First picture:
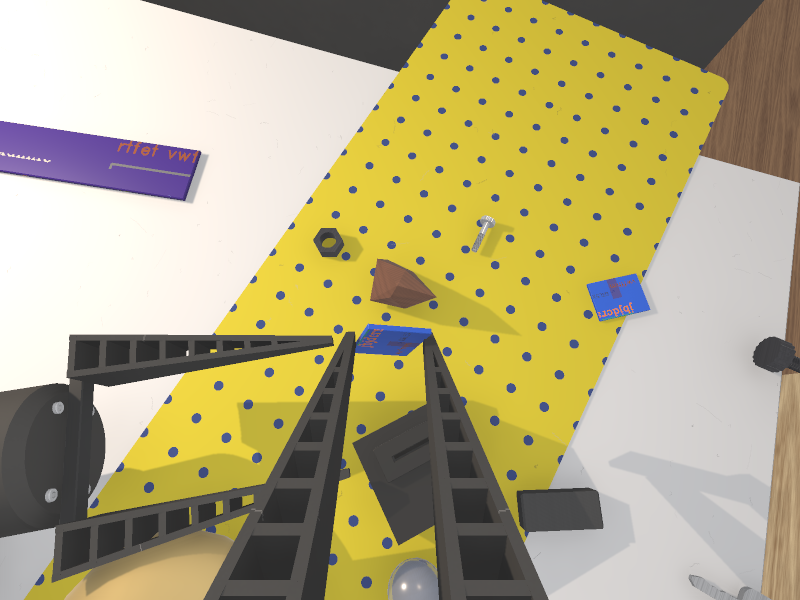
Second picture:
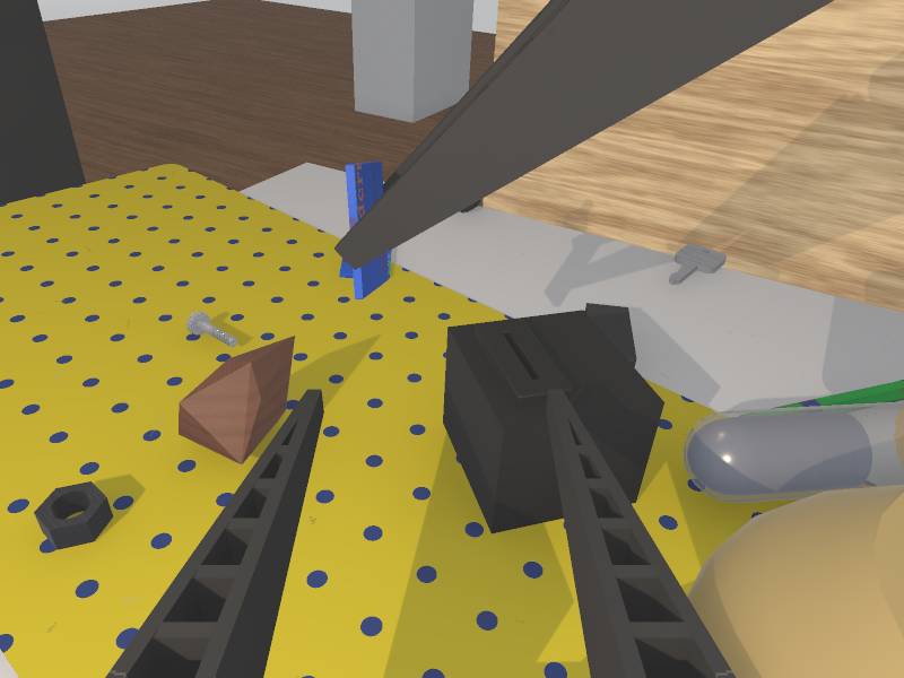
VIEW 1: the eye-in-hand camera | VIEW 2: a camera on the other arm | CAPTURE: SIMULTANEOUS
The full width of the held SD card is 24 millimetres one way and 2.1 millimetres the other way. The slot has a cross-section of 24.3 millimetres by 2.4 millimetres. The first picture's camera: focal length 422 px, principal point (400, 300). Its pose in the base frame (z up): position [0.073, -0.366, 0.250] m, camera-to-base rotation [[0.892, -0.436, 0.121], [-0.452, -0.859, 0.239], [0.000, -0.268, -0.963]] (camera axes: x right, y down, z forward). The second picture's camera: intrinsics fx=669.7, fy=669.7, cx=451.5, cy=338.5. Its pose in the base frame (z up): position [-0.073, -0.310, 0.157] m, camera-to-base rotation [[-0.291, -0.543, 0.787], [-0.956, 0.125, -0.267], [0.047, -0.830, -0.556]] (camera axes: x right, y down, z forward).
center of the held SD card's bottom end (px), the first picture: (379, 352)
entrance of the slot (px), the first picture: (417, 446)
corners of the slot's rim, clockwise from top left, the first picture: (392, 456), (438, 431), (441, 436), (394, 461)
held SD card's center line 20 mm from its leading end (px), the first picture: (391, 338)
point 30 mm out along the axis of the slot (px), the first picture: (420, 451)
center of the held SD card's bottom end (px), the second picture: (372, 289)
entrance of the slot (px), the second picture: (520, 354)
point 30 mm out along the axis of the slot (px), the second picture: (532, 263)
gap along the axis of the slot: 25.4 mm
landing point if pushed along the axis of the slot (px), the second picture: (374, 367)
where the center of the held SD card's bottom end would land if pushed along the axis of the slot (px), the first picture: (381, 360)
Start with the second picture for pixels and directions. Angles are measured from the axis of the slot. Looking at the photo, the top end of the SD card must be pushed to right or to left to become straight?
right
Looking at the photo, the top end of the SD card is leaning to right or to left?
left
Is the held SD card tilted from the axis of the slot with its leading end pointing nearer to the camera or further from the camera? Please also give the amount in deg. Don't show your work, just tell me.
17° nearer
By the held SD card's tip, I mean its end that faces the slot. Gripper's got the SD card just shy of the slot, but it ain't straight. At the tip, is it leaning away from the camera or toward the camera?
Toward
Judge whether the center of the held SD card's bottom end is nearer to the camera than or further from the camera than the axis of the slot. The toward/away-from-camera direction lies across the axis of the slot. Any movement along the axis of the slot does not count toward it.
nearer
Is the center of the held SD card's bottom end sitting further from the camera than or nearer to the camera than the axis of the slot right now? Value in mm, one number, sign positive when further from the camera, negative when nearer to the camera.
-10.8
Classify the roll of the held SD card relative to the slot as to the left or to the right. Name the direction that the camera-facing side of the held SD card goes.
left
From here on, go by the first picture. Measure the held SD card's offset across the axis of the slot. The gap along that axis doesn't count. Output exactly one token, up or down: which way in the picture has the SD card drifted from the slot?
up
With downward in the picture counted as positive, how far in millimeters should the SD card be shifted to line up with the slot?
+40.0 mm
